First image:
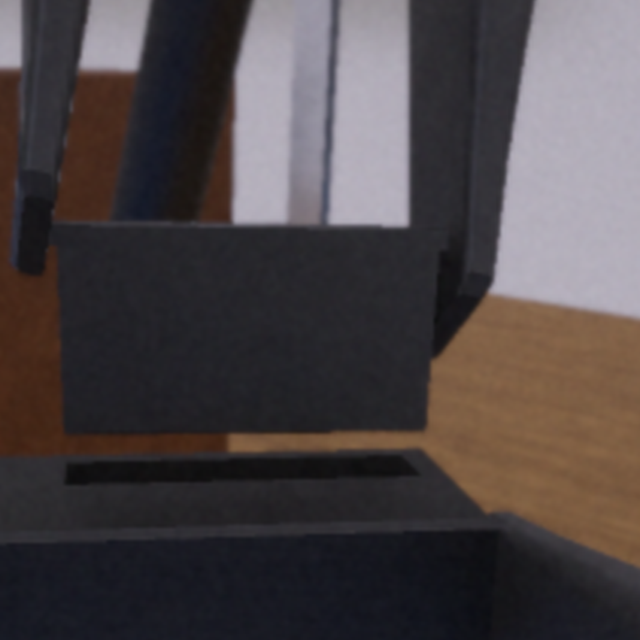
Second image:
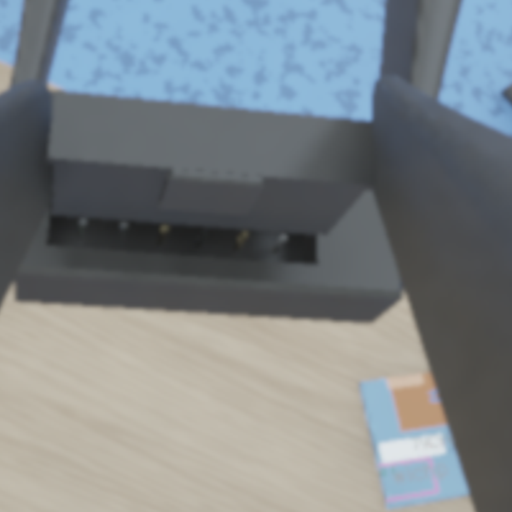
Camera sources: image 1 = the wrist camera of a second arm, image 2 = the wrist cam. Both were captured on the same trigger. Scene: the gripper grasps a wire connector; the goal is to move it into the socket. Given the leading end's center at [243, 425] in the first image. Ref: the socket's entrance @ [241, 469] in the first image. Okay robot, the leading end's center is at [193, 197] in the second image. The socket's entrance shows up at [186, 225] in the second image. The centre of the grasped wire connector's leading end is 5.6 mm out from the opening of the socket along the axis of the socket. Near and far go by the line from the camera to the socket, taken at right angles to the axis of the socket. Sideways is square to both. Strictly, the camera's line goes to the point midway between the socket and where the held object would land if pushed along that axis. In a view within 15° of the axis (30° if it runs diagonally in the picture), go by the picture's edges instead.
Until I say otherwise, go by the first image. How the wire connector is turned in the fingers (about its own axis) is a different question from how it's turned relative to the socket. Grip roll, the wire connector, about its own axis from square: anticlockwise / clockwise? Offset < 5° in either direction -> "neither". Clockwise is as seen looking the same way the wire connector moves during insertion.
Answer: neither
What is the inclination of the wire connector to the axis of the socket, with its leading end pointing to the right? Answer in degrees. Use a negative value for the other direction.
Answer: 0
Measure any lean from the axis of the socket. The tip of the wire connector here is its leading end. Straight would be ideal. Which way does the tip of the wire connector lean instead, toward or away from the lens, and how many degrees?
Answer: Toward the lens, 2°
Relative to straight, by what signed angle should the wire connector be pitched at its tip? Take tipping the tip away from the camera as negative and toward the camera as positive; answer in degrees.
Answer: -2°
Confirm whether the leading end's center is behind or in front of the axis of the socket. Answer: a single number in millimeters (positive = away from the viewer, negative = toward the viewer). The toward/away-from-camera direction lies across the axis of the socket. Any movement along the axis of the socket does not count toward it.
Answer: -2
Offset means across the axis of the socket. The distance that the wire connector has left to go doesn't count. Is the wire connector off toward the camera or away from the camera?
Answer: toward the camera
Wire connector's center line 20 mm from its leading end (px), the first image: [247, 237]
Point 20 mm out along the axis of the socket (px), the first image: [242, 289]
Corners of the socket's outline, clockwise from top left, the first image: [66, 462], [401, 454], [421, 476], [63, 485]
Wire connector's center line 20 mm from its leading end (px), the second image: [217, 142]
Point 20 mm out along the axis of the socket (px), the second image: [210, 172]
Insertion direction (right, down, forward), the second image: [-0.21, 0.45, 0.87]
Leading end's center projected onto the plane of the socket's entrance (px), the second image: [187, 211]
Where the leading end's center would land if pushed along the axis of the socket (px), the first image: [243, 474]
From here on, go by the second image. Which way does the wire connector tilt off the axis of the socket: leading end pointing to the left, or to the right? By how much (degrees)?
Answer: 0°
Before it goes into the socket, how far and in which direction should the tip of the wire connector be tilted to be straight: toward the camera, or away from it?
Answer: 2° toward the camera
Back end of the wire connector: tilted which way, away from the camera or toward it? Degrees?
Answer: Toward the camera, 2°
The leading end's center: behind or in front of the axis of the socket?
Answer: Behind
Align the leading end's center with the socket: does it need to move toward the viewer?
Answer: Yes
